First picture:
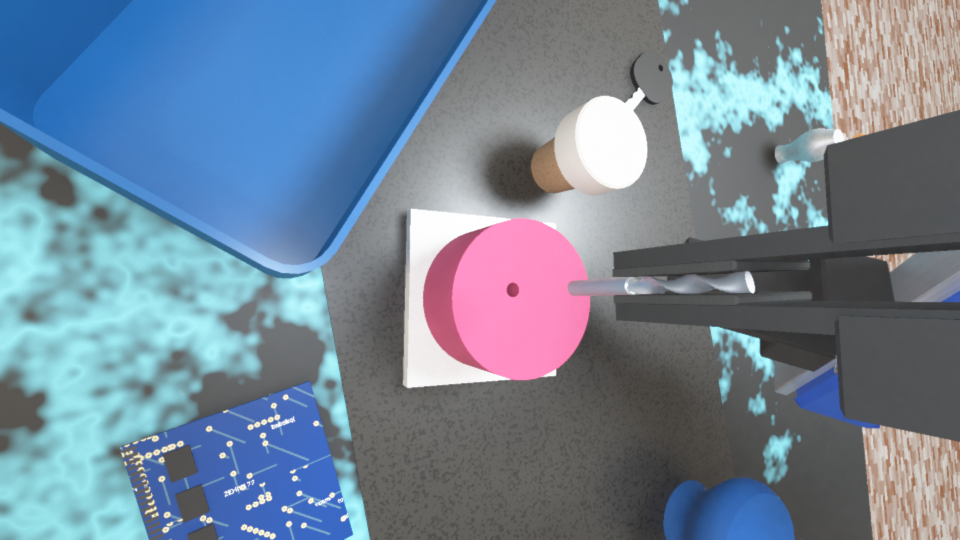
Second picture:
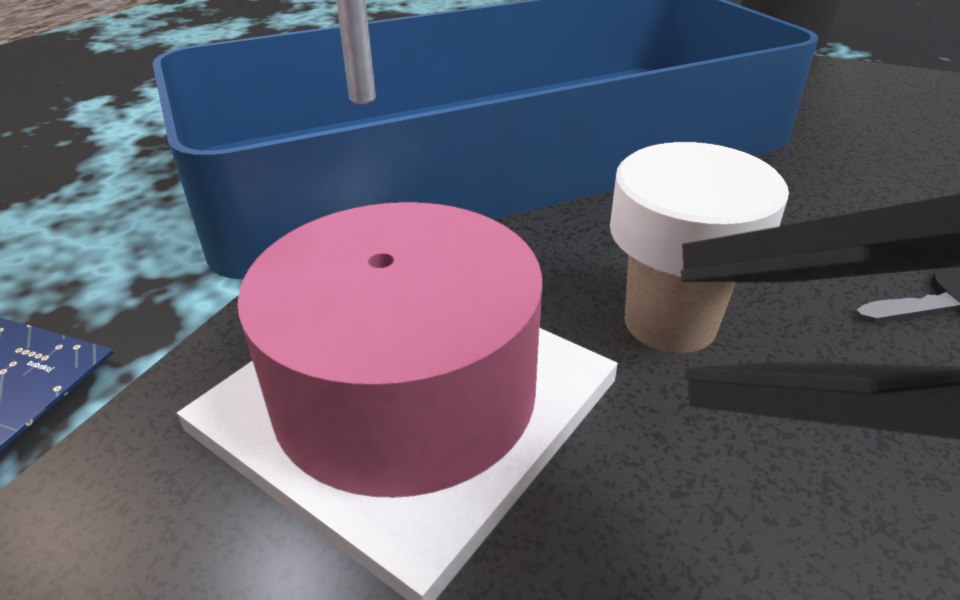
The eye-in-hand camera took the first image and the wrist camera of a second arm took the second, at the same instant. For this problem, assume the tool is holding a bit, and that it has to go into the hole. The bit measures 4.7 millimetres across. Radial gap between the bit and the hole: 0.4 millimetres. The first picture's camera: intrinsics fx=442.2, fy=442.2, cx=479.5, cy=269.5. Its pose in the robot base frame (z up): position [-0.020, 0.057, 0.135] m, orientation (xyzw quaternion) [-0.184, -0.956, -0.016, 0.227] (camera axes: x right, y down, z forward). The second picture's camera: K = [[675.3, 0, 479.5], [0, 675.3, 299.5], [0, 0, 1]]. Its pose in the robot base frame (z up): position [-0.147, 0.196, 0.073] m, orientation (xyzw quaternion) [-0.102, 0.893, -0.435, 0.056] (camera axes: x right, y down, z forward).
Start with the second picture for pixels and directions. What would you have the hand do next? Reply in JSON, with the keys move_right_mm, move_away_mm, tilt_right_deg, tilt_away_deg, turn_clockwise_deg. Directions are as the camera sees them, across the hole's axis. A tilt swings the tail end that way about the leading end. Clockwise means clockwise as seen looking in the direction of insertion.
{"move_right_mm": -0.3, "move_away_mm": 0.2, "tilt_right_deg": 0, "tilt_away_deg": 0, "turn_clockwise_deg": 0}
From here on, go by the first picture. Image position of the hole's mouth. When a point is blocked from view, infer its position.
[512, 289]
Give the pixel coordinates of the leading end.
[572, 288]
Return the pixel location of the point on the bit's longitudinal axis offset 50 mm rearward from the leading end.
[728, 282]
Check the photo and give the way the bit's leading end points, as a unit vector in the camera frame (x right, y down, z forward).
[-0.44, 0.06, 0.90]
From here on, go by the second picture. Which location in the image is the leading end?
[362, 100]
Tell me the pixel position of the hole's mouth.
[381, 260]
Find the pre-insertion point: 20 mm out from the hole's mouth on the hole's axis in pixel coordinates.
[370, 175]
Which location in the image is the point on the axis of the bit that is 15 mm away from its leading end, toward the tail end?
[352, 12]
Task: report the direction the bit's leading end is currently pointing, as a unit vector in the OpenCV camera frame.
[0.01, 0.79, 0.61]
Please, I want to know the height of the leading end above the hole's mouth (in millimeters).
35.1 mm
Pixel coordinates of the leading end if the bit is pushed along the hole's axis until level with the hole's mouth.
[382, 261]
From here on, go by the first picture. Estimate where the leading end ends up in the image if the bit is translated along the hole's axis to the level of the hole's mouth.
[513, 289]
